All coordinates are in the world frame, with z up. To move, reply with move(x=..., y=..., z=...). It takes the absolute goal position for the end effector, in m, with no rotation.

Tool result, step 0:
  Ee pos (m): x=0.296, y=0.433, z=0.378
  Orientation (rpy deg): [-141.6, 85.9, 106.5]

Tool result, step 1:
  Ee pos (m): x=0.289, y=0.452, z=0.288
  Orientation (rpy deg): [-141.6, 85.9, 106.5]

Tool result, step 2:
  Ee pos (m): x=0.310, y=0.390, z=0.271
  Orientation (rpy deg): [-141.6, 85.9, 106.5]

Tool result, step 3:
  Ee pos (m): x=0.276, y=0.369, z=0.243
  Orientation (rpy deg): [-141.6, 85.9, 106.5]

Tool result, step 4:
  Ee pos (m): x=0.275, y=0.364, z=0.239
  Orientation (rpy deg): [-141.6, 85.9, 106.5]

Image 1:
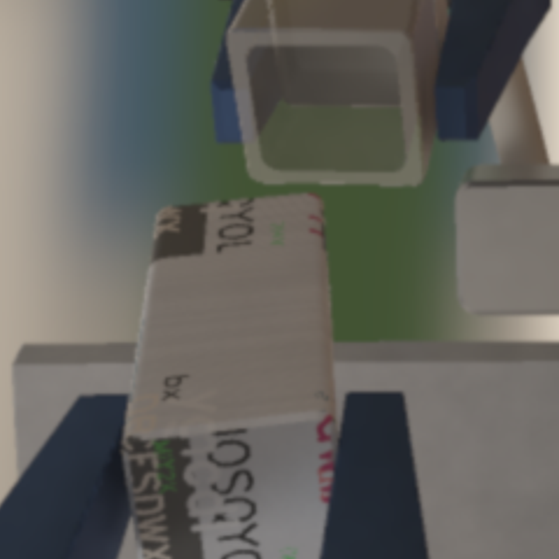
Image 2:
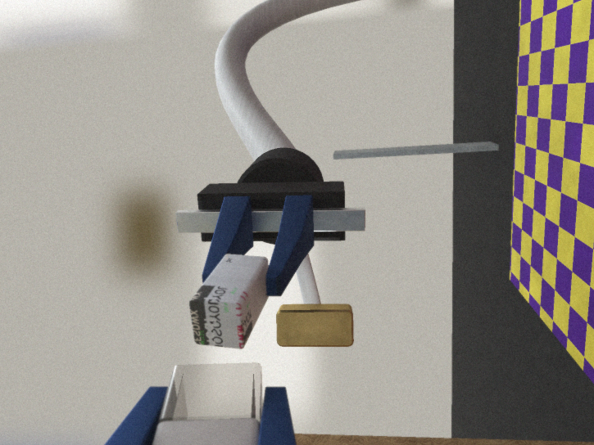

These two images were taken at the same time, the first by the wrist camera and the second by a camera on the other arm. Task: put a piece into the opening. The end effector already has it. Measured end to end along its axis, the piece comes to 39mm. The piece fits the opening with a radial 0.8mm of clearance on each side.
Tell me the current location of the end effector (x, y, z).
x=0.275, y=0.364, z=0.239
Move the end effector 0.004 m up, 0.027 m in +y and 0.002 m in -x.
move(x=0.273, y=0.391, z=0.243)
